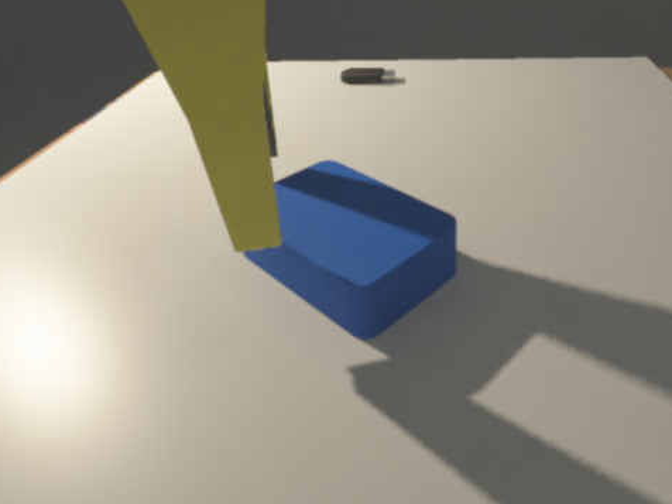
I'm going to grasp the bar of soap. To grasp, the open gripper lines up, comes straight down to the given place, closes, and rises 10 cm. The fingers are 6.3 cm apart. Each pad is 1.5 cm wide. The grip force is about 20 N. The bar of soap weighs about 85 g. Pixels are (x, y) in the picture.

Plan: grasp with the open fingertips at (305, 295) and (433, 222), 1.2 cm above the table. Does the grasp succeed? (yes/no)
yes
